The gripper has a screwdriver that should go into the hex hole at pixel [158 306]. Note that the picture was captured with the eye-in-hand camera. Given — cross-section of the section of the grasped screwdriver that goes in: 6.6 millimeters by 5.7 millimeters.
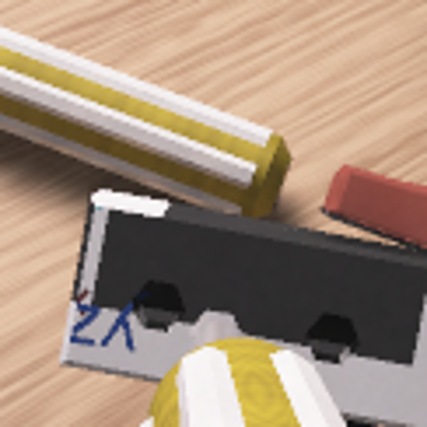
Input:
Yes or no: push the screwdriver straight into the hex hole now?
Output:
No. Tilt the screwdriver's tail end 4° to the left, pivoting on its tip. Move the screwdriver 8 mm to the left and 1 mm toward the top of the picture. Then guide it straight in.
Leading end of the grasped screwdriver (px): x=215, y=334
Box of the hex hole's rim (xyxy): [132, 280, 184, 331]
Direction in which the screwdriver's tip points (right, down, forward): [-0.07, -0.02, 1.00]
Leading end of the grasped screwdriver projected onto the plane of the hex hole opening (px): x=220, y=316
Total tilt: 4°
